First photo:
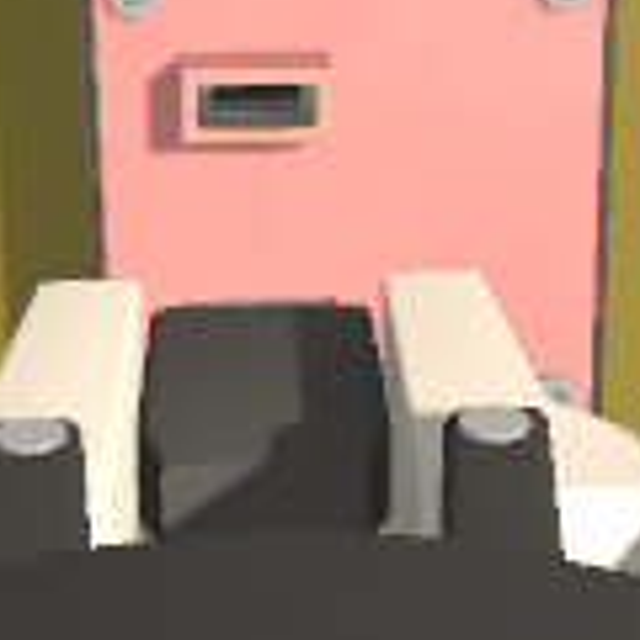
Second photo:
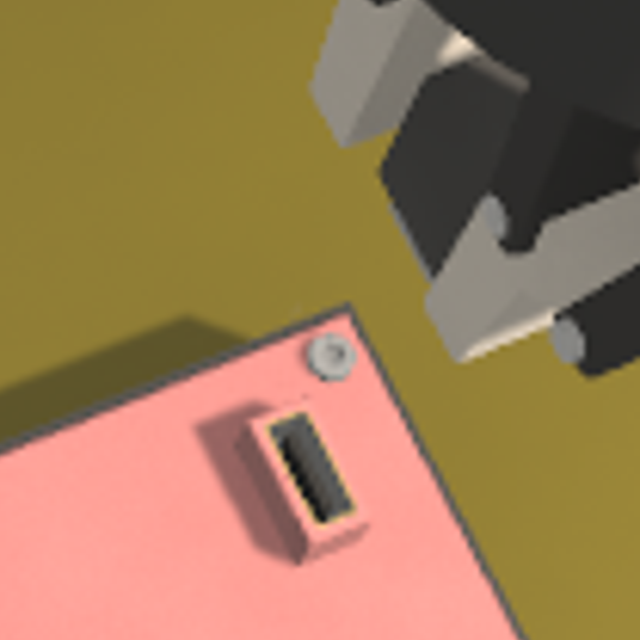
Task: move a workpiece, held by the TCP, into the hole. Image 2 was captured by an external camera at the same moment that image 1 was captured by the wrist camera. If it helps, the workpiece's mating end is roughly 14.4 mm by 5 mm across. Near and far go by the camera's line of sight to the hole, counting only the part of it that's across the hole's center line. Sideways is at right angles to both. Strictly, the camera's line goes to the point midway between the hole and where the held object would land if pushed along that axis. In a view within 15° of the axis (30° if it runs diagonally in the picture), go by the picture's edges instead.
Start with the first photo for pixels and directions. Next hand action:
It's lined up and straight, so push it straight in.
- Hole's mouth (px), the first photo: (257, 106)
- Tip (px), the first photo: (261, 323)
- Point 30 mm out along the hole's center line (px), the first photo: (258, 179)
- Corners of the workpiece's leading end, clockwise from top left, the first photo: (181, 299), (339, 296), (339, 346), (183, 350)
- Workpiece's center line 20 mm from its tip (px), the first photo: (263, 413)
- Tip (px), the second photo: (433, 251)
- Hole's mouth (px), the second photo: (311, 468)
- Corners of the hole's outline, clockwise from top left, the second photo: (266, 427), (304, 411), (355, 509), (317, 525)
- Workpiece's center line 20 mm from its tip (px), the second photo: (473, 181)
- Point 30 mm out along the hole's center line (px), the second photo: (357, 386)
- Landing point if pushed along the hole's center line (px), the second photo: (310, 469)
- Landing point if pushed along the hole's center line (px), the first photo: (257, 108)

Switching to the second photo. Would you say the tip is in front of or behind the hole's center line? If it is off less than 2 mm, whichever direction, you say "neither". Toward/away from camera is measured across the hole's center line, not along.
neither

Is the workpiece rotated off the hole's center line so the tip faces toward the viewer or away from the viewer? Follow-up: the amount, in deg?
0°

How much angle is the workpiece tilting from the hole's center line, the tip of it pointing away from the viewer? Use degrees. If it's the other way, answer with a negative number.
0
